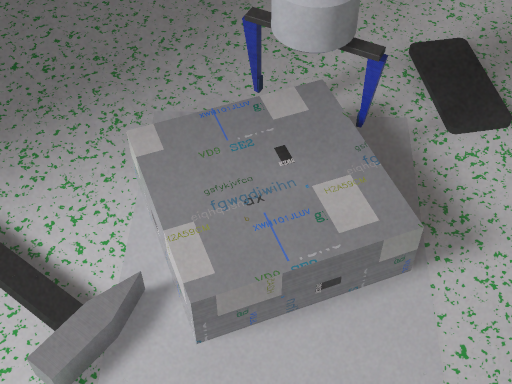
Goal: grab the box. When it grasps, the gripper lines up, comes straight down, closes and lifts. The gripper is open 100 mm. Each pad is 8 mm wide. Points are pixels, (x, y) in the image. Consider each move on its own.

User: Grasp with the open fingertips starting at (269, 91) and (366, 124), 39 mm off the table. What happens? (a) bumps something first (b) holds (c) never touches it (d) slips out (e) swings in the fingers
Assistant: d

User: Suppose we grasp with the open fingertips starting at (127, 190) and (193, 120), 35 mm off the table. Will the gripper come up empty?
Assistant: Yes

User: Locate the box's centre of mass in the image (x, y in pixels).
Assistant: (265, 199)
